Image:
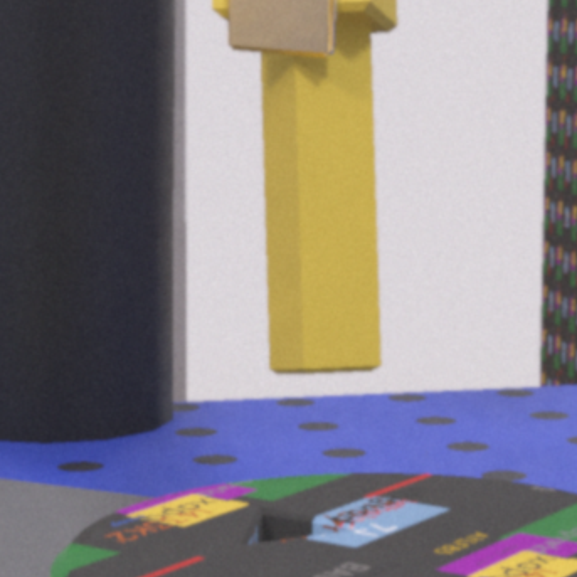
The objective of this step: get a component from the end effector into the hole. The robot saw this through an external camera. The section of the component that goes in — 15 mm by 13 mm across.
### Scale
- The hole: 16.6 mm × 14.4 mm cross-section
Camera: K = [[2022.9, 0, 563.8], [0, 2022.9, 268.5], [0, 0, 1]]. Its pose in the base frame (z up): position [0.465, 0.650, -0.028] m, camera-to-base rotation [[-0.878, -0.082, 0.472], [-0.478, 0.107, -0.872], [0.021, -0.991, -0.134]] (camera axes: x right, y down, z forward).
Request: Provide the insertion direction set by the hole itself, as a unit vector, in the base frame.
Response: [0.00, 0.00, -1.00]

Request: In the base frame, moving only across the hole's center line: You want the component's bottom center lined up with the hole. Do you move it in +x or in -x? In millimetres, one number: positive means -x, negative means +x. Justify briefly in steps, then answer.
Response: Move right ≈ -3.3 mm, along [-0.81, -0.58, 0.00]
Move away from the camera ≈ -4.4 mm, along [0.58, -0.81, 0.00]
x: -3.3 × -0.81 + -4.4 × 0.58 = 0.1 mm
Final answer: -0.1

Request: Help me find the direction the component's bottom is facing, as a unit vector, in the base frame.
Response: [-0.13, 0.13, -0.98]

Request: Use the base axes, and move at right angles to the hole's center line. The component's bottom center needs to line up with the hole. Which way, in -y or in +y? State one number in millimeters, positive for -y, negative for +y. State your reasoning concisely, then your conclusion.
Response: Move right ≈ -3.3 mm, along [-0.81, -0.58, 0.00]
Move away from the camera ≈ -4.4 mm, along [0.58, -0.81, 0.00]
y: -3.3 × -0.58 + -4.4 × -0.81 = 5.5 mm
Final answer: -5.5

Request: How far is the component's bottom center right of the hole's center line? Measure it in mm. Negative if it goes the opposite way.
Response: 3.3

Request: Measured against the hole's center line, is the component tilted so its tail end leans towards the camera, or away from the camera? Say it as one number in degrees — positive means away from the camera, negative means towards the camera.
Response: 10

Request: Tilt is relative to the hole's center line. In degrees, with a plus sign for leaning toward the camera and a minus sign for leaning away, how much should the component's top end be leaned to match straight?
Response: +10°

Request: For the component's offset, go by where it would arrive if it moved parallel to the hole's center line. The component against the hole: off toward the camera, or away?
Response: away

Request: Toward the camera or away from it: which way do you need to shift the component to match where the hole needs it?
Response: Toward

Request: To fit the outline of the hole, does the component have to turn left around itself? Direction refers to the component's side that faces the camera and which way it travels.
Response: Yes

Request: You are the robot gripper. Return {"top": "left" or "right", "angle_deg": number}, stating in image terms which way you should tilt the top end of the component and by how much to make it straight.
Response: {"top": "right", "angle_deg": 2}
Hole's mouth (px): (292, 526)
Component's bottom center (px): (318, 373)
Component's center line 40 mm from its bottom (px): (309, 66)
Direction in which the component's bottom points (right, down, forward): [0.03, 1.00, -0.04]
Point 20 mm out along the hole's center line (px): (292, 372)
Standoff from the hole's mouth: 19.1 mm
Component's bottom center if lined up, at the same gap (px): (292, 379)
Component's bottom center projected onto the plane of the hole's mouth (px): (317, 516)
